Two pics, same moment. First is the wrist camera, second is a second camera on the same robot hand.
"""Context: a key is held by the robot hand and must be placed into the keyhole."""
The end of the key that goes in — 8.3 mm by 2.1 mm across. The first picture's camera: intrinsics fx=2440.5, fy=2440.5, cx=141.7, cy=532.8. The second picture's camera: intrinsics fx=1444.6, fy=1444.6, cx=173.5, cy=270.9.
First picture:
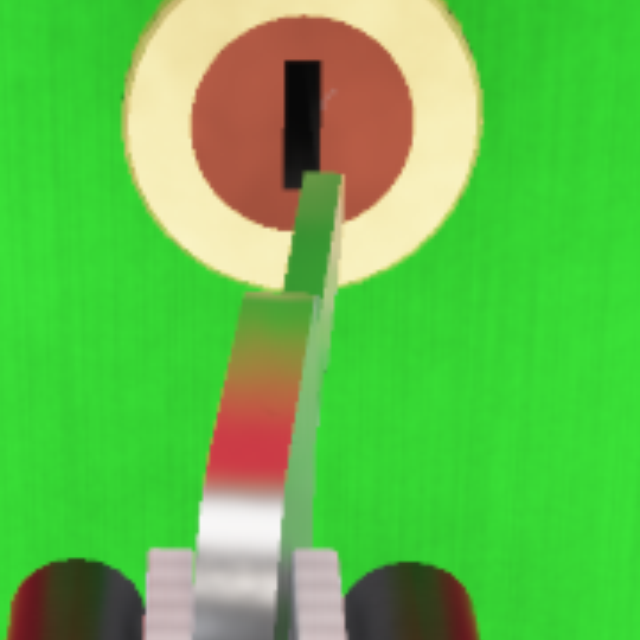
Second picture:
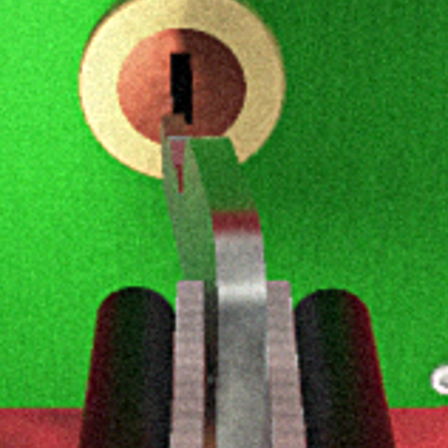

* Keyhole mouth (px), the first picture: (302, 125)
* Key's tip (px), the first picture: (324, 217)
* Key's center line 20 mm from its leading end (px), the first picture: (297, 380)
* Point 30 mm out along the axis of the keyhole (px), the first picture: (322, 296)
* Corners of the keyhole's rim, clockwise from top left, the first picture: (284, 60), (322, 59), (319, 189), (282, 190)
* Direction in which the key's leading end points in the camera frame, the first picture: [0.13, -0.53, 0.84]
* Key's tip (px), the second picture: (171, 137)
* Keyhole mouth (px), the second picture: (181, 89)
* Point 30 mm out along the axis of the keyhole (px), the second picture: (175, 216)
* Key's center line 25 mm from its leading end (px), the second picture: (196, 234)
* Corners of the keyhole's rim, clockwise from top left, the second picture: (170, 52), (191, 52), (192, 124), (171, 125)
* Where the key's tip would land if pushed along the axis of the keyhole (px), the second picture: (174, 81)
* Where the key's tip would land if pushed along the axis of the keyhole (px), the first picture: (314, 140)

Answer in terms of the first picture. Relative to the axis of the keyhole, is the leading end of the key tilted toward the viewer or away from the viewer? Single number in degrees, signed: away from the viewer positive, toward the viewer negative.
-4.5

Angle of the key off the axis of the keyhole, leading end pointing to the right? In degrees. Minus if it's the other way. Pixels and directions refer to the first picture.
7.1

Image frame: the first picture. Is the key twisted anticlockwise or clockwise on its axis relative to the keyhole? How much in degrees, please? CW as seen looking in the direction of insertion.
Clockwise, 0.8°

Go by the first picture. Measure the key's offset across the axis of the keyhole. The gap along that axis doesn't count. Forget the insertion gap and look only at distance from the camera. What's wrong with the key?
Too far from the camera.

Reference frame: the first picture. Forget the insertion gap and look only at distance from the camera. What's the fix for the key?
Move it toward the camera.

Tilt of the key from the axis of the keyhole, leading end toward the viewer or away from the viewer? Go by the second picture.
Away

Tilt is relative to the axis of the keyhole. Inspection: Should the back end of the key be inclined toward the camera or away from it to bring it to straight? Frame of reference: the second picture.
The back end should be inclined 5.8° away from the camera.
